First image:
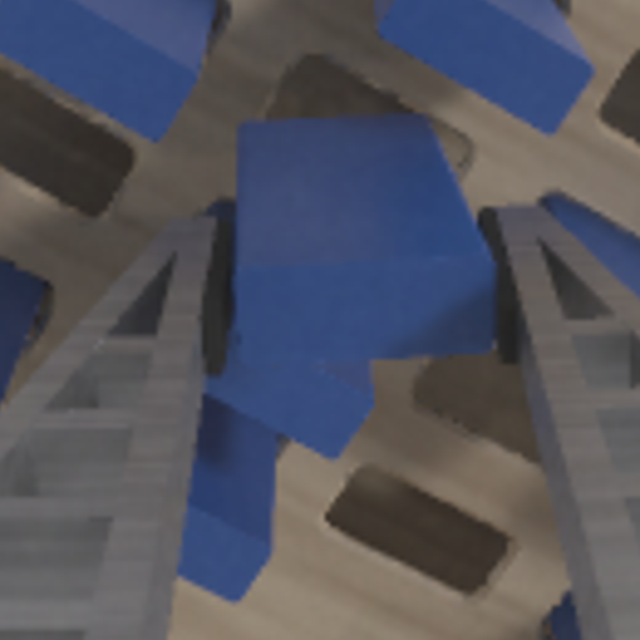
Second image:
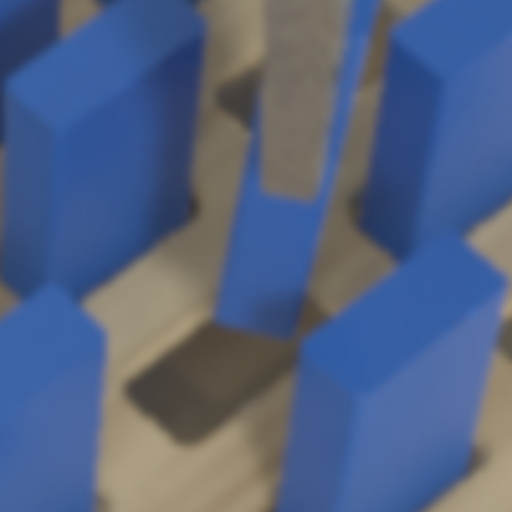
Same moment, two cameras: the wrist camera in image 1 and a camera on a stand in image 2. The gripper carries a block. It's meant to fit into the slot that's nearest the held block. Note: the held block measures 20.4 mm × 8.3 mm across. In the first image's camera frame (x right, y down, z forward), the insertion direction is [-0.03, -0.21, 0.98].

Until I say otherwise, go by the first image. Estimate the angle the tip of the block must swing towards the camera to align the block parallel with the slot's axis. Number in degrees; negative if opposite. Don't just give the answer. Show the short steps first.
Tip at (335, 155)
50 mm back along its center line: (364, 304)
If it were straight, that would be at (341, 336)
The difference has a component of 29.7 px nearer to the camera
At about 11.63 px/mm, that's 29.7 / 11.63 = 2.6 mm
Its rear end leans asin(2.6 / 50) = 3° that way, so its tip points further from the camera
So: +3
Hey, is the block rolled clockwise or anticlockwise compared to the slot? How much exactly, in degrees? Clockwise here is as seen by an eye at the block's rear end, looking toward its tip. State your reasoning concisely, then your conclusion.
Across its tip, its midline runs from (238, 159) to (430, 149)
Matched to the slot, that would run from (252, 107) to (416, 201)
So it's rolled about 34° anticlockwise
So: anticlockwise, 34 degrees
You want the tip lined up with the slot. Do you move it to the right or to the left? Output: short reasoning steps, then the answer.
Tip at (335, 155), slot at (367, 137)
Gap along the axis ≈ 14.6 mm
Pushed straight in, it lands at (333, 117)
Its miss has a component of 32.4 px to the left
Scale that way ≈ 8.78 px/mm
Offset = 32.4 / 8.78 = 3.7 mm
So: right
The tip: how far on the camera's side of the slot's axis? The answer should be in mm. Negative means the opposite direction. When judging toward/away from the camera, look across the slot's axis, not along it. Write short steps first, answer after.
The first image: tip at (335, 155), slot at (367, 137)
The second image: tip at (273, 246), slot at (231, 352)
Let g be the gap along the axis, d the offset away from the first image's camera, and s the offset to the right in the first image
s ≈ -3.7 mm
In the first image it looks 1.5 mm out along the axis: 0.28 g + 0.96 d + 0.03 s = 1.5
In the second image it looks 10.9 mm out along the axis: 0.55 g + 0.07 d - 0.83 s = 10.9
Solving: g = 14.6 mm, d = -2.6 mm
So: +2.6
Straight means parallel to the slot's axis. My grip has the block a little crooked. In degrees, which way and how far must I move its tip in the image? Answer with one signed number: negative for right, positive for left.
-2°
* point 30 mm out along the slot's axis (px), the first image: (375, 222)
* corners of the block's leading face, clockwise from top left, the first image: (236, 121), (429, 112), (431, 187), (241, 197)
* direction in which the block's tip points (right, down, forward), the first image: [-0.06, -0.15, 0.99]
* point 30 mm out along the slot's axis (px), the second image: (253, 181)
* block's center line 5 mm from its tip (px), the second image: (280, 220)
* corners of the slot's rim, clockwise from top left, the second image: (114, 381), (274, 259), (346, 323), (186, 447)
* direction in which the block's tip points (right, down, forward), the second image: [-0.04, 0.54, 0.84]
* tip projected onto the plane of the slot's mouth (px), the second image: (262, 327)
